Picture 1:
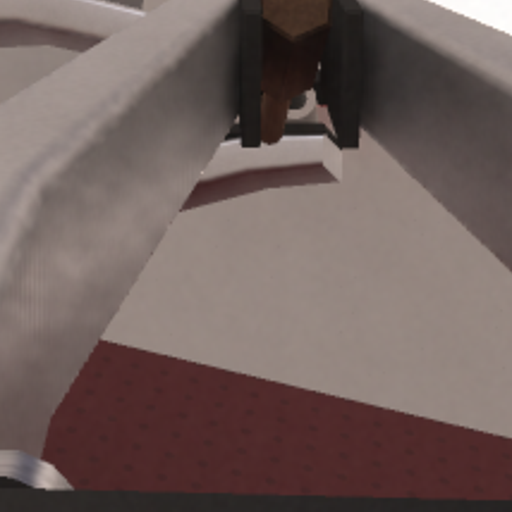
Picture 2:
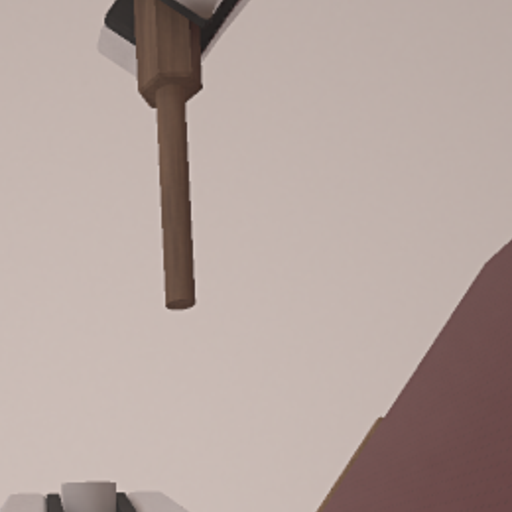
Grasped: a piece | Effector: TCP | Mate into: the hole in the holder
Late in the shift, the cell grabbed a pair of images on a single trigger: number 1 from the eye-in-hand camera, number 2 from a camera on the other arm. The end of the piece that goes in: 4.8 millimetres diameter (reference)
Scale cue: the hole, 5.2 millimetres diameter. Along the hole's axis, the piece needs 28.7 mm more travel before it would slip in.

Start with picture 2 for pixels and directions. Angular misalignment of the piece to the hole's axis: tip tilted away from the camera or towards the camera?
Towards
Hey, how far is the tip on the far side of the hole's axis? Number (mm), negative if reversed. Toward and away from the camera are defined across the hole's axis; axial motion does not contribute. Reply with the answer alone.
-0.5
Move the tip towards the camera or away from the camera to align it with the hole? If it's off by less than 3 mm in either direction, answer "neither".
neither
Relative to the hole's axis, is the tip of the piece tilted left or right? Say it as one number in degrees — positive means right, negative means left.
2
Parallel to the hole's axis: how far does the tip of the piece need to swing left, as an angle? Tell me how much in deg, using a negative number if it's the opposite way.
2
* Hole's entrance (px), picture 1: (294, 98)
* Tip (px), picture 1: (269, 132)
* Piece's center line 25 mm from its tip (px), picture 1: (277, 93)
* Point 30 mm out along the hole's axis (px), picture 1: (287, 53)
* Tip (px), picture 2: (180, 304)
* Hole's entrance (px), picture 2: (88, 483)
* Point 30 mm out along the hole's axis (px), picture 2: (85, 302)
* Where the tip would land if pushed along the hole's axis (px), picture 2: (183, 480)
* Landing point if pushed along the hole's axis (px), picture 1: (279, 166)
